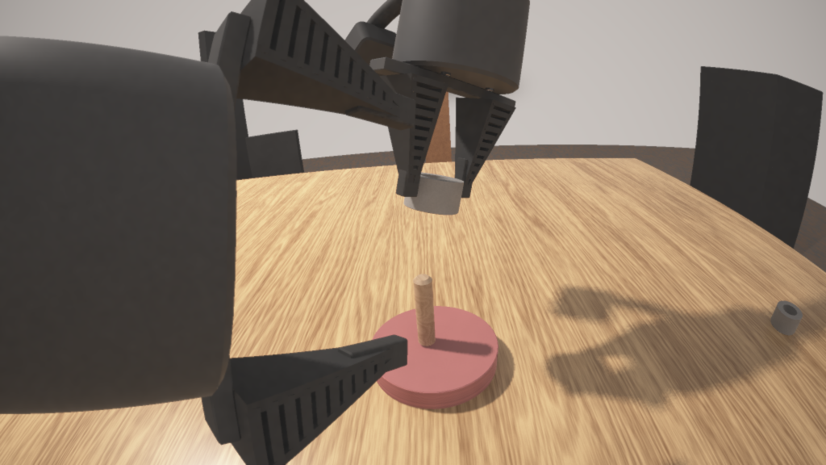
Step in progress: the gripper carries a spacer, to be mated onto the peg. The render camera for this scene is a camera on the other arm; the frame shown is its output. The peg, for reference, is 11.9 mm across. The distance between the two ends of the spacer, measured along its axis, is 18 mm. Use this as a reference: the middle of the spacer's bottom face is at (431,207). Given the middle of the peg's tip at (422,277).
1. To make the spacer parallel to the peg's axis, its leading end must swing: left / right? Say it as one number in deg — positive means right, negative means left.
13
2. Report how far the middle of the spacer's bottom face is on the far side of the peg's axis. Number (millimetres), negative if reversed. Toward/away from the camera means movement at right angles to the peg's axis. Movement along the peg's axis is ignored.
1.9
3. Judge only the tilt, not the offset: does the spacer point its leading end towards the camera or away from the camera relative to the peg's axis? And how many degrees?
9° towards
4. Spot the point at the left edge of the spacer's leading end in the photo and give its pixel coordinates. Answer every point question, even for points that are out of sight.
(403,203)
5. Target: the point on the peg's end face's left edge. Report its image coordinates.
(416,277)
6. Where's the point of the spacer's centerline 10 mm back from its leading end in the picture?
(433,190)
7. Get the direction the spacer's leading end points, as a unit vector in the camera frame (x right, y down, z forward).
[-0.15, 0.96, 0.25]
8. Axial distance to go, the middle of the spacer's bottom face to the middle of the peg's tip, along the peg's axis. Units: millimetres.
43.9 mm
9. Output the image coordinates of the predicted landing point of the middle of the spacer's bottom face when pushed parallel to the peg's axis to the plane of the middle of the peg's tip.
(434,274)
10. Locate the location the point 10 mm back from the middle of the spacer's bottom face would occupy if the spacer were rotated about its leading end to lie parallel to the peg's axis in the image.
(430,191)
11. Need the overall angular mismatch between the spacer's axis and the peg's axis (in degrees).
16
